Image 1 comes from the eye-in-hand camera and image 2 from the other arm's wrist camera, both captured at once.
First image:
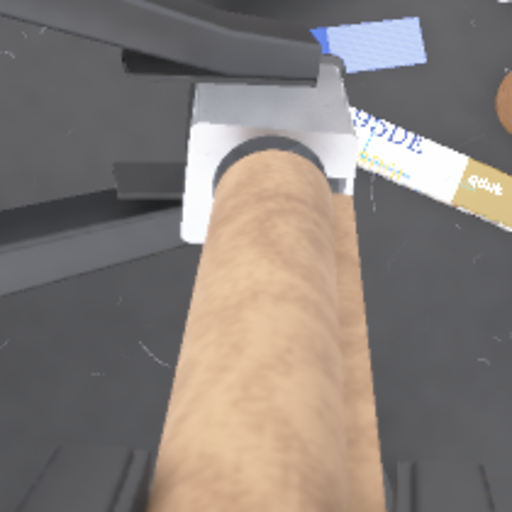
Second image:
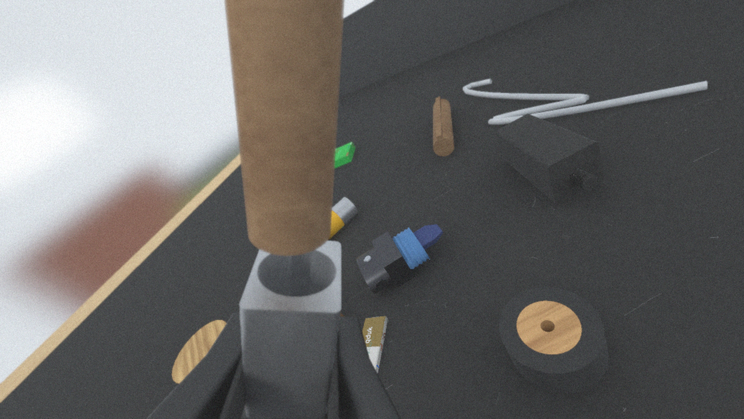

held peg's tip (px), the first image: (273, 205)
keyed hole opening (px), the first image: (270, 188)
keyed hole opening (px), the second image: (297, 269)
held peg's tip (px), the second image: (290, 229)
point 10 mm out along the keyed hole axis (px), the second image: (299, 239)
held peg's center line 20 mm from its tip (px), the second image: (289, 156)
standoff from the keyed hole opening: 13 mm
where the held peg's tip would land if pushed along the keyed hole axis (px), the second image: (289, 269)
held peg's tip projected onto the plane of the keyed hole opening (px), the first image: (271, 176)

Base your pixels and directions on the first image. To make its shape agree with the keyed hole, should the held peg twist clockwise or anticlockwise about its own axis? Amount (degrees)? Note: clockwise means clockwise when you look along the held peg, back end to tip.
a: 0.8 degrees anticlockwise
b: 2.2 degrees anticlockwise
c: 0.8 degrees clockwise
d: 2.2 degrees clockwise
d

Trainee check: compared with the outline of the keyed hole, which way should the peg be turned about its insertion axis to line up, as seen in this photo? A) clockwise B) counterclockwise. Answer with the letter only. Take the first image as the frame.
A

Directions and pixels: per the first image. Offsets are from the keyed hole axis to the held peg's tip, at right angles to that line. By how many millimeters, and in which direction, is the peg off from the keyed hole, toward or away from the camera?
2 mm toward the camera

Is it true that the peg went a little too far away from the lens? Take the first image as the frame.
No

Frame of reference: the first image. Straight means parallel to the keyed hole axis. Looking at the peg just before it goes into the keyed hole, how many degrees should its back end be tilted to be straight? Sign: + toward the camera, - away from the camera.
-2.6°

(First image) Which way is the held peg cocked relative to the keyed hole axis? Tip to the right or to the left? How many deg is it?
2.8 degrees right

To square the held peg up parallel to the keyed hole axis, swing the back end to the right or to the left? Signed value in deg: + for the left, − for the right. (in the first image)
-2.8
